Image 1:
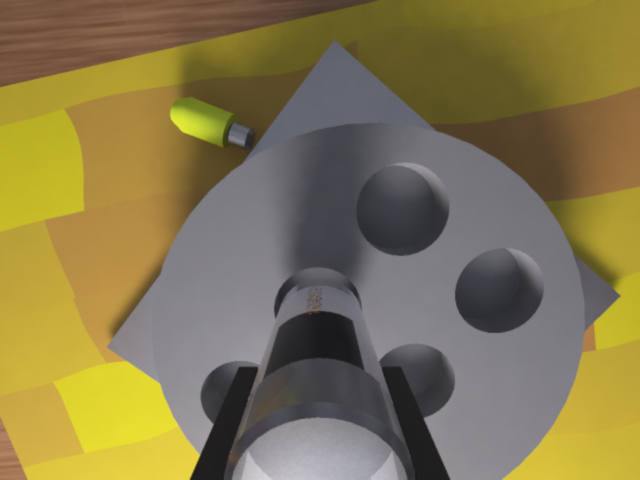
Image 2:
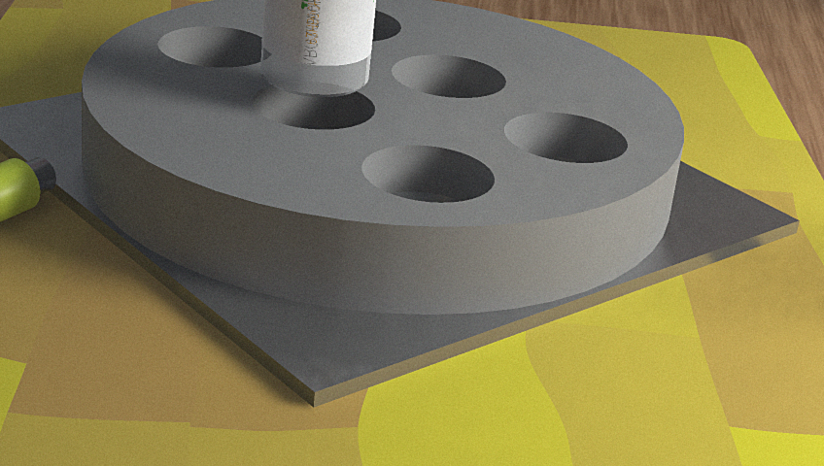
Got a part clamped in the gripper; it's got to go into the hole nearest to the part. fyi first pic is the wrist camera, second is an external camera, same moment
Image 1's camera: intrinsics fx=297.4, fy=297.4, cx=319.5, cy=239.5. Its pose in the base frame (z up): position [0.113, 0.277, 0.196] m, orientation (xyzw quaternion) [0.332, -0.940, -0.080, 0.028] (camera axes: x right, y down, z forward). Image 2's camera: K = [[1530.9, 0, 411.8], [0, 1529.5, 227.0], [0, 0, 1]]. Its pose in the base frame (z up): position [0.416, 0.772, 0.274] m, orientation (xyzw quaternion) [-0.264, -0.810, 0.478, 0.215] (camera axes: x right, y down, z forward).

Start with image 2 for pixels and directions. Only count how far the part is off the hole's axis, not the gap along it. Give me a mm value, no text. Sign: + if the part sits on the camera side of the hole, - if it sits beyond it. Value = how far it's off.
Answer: -1
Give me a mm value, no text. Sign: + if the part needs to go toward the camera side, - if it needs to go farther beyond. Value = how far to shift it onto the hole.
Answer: 1
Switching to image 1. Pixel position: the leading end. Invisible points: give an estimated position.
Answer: [320, 316]
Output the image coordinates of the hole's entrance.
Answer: [317, 310]
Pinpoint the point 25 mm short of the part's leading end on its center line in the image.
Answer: [320, 340]
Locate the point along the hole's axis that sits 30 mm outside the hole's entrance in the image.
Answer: [317, 336]
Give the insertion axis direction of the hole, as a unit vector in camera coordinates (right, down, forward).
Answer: [0.00, -0.17, 0.99]
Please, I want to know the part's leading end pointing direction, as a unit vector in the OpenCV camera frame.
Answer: [0.00, -0.17, 0.99]
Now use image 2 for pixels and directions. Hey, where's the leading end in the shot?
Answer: [314, 78]
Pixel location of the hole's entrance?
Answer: [313, 104]
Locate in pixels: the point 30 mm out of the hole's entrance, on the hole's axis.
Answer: [319, 33]
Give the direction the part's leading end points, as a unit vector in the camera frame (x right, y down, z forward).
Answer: [-0.10, 0.89, 0.45]
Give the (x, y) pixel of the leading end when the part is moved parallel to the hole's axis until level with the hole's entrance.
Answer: [312, 103]
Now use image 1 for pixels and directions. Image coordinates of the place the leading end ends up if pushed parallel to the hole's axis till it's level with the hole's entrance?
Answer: [320, 308]
